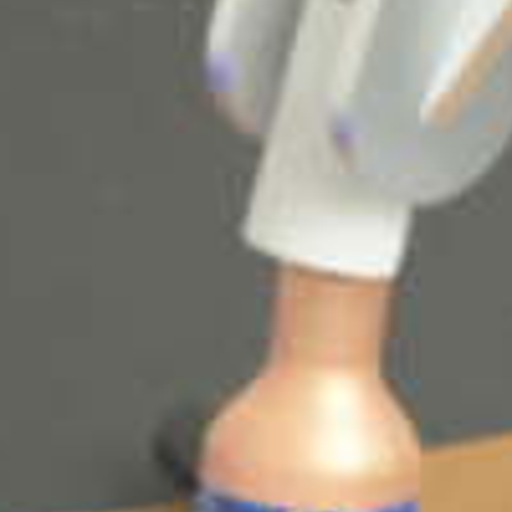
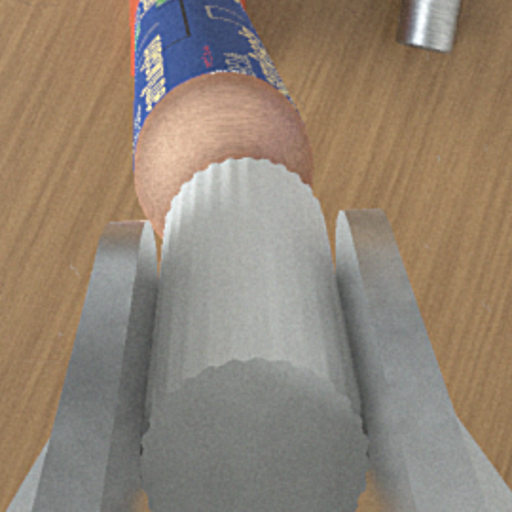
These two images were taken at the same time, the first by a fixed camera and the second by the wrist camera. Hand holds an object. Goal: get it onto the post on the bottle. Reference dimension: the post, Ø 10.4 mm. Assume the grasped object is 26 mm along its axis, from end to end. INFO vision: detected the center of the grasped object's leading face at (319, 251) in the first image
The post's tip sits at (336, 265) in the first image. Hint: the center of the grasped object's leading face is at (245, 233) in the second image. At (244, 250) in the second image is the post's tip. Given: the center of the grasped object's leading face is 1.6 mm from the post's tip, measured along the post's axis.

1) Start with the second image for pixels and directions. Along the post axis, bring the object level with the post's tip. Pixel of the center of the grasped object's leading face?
(243, 225)
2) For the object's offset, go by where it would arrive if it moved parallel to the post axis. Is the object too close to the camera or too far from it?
Too close
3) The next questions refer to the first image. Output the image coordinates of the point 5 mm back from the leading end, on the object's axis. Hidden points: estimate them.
(332, 204)
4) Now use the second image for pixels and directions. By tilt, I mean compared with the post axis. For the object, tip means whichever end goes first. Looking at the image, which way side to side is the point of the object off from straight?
Right
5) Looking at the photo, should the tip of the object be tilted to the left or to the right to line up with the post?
To the left.
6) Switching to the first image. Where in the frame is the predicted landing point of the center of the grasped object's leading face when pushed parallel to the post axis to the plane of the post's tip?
(317, 267)
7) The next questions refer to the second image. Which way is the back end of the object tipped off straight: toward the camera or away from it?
The back end is tipped away from the camera.
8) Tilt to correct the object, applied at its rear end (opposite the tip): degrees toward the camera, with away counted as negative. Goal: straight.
5°
